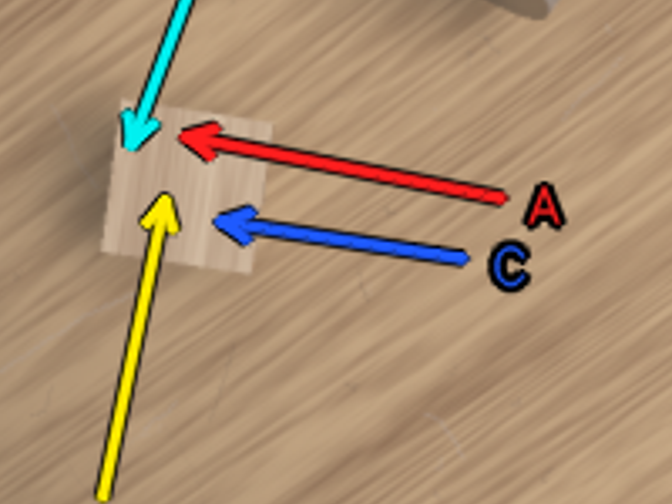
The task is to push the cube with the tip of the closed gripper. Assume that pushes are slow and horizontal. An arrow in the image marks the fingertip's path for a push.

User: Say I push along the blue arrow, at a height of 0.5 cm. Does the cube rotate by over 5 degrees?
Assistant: Yes
